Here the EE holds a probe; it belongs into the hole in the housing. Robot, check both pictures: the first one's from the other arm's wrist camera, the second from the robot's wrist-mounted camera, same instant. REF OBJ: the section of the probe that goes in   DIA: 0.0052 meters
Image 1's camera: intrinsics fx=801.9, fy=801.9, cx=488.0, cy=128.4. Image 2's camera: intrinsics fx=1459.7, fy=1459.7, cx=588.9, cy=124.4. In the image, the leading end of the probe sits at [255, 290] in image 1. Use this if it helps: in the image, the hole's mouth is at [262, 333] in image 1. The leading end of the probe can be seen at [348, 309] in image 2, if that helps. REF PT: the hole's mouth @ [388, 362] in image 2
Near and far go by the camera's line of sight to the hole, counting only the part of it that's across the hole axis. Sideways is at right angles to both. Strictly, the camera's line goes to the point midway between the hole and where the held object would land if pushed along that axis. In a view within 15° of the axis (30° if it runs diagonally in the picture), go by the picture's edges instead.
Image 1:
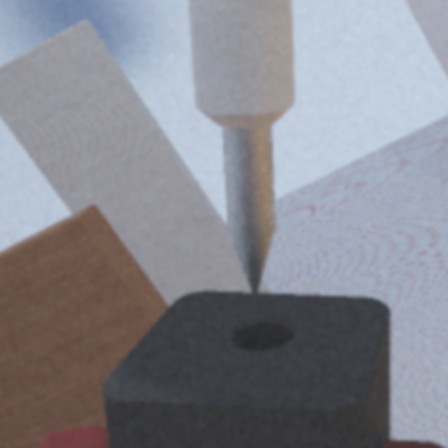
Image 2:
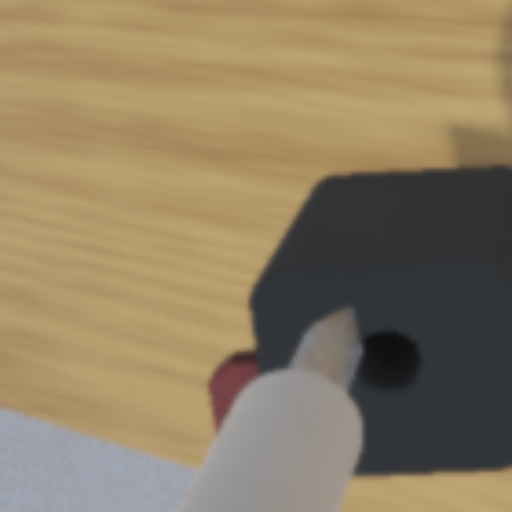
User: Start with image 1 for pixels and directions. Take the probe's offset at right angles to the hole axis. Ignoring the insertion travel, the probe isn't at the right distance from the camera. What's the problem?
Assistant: It's too far from the camera.
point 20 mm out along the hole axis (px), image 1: [254, 155]
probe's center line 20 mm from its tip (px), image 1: [246, 122]
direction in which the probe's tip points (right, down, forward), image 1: [-0.03, 0.97, 0.26]
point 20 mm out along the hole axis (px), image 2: [349, 474]
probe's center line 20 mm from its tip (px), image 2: [302, 416]
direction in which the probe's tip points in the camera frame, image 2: [0.03, -0.30, 0.95]
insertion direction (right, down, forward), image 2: [0.03, -0.30, 0.95]
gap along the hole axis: 1.7 mm
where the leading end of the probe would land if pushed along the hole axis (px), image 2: [352, 302]
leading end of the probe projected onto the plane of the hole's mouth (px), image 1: [255, 304]
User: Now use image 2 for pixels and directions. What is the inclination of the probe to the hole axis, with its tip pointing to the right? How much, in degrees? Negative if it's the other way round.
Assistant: 0
